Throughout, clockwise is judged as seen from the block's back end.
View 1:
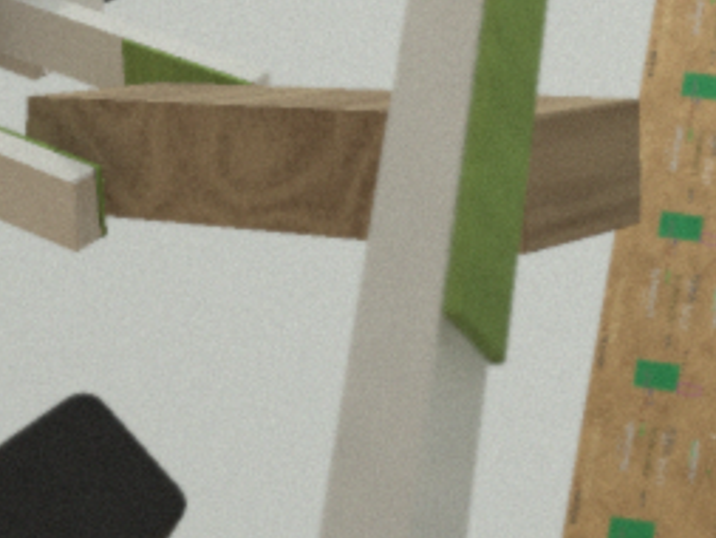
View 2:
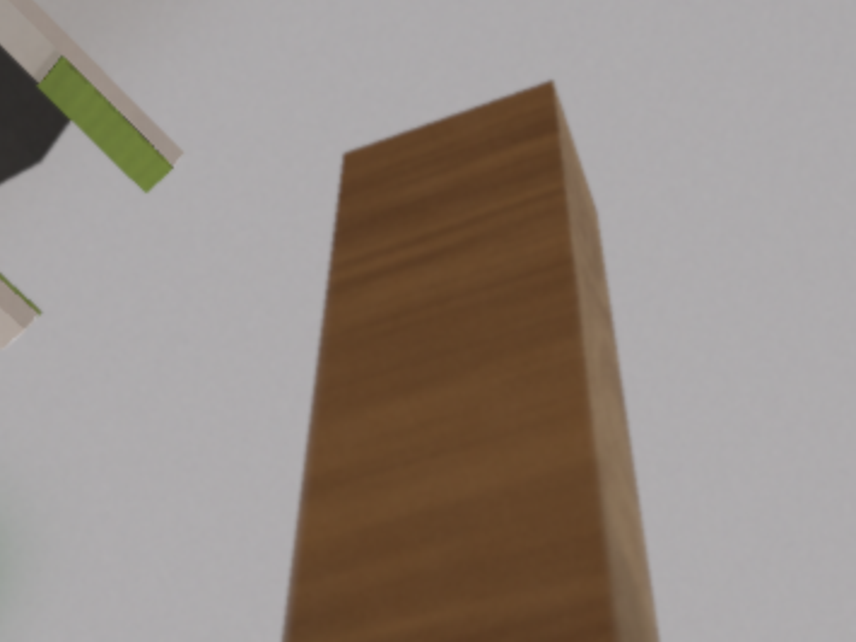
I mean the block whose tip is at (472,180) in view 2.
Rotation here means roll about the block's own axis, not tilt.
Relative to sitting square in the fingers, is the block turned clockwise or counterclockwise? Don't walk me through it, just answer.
counterclockwise
